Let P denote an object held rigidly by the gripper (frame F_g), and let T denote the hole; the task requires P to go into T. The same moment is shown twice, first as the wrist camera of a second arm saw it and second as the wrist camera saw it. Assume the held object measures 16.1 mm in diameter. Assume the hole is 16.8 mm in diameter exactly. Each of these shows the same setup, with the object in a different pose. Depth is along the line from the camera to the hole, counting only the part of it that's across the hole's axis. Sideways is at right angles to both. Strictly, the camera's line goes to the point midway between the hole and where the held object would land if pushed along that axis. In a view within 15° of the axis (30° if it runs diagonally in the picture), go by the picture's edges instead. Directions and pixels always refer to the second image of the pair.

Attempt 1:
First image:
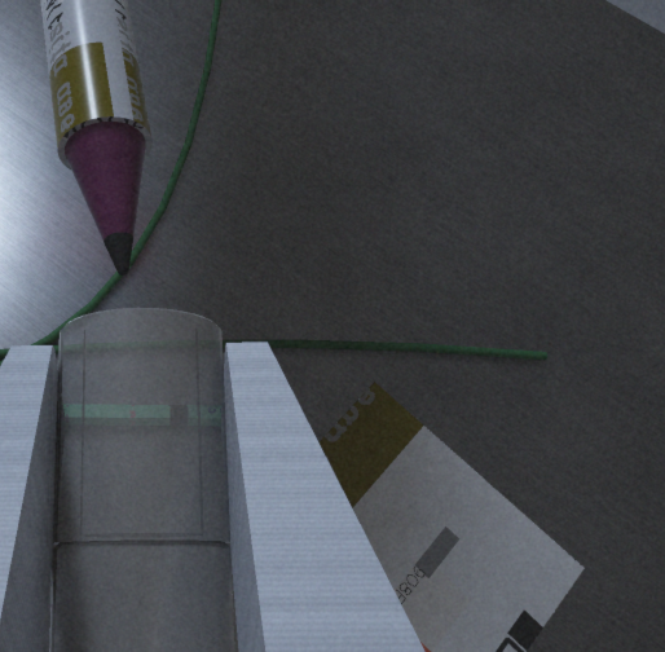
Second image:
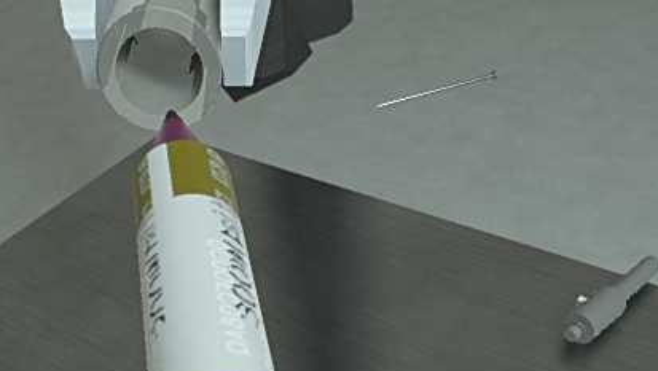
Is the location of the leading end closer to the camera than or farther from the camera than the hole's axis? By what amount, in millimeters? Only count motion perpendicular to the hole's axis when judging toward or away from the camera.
2.5 mm farther

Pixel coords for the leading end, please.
(171,114)

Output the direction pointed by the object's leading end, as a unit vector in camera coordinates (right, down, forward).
[-0.13, -0.71, 0.69]

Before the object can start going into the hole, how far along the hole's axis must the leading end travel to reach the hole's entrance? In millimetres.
11.1 mm

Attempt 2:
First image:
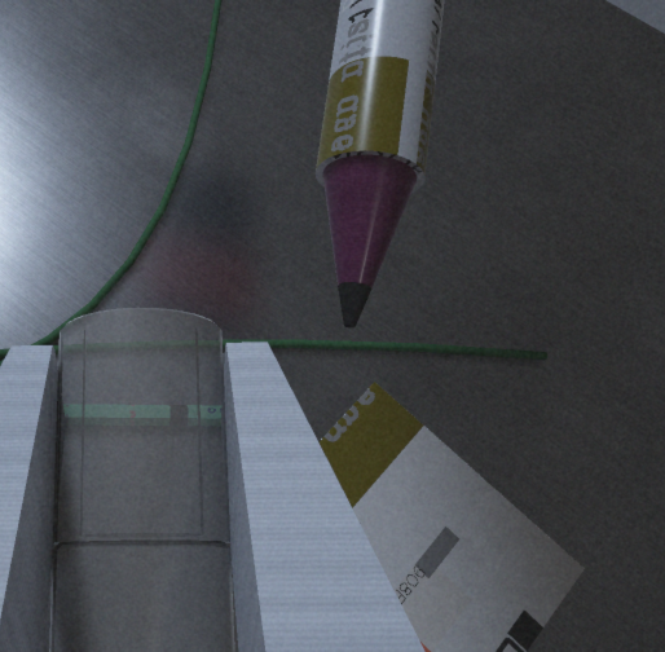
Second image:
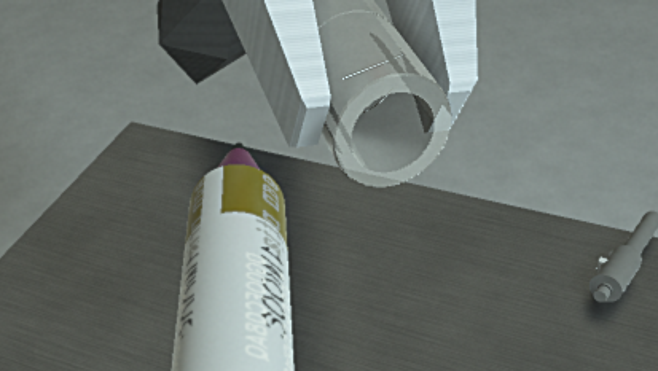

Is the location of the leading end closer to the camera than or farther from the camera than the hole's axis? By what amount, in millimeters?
14.5 mm closer

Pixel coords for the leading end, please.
(238,146)

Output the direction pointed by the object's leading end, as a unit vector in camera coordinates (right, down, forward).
[0.01, -0.66, 0.75]

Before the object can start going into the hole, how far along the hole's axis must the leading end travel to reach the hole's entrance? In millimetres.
0.3 mm

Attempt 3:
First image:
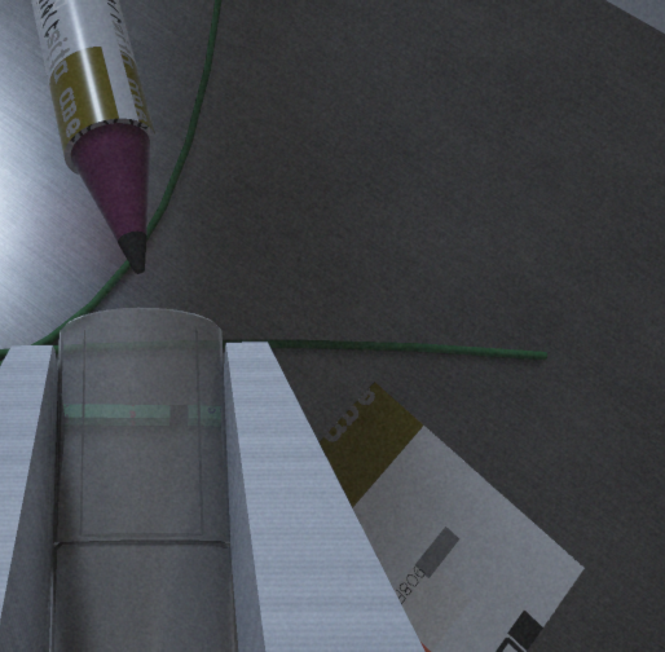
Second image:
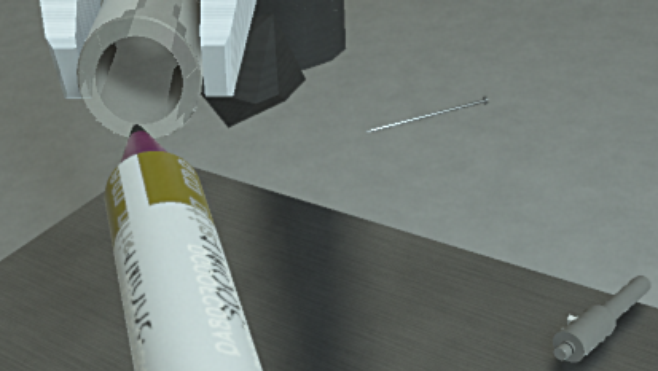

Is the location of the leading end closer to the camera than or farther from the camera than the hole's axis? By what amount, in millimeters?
4.1 mm farther

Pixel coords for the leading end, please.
(136,128)

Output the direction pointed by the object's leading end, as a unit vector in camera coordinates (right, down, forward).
[-0.20, -0.68, 0.70]

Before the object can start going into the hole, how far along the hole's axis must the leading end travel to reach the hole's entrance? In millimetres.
11.8 mm

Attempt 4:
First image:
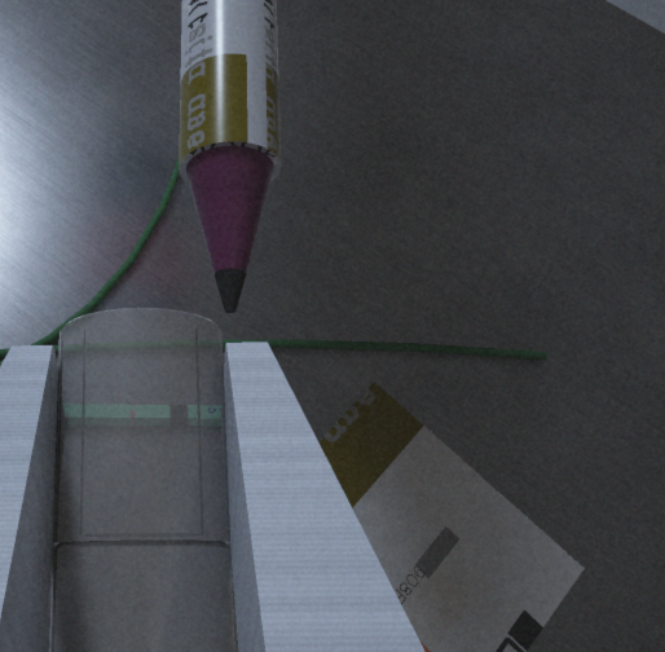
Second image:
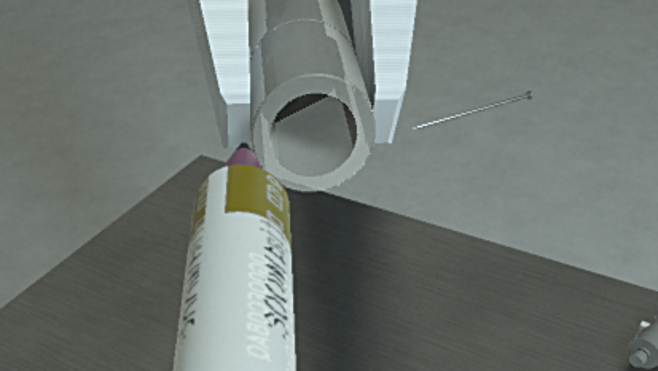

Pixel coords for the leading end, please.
(244,146)

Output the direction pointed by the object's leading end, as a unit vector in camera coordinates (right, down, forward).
[0.02, -0.66, 0.75]

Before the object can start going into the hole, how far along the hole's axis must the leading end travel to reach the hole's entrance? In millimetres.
3.3 mm
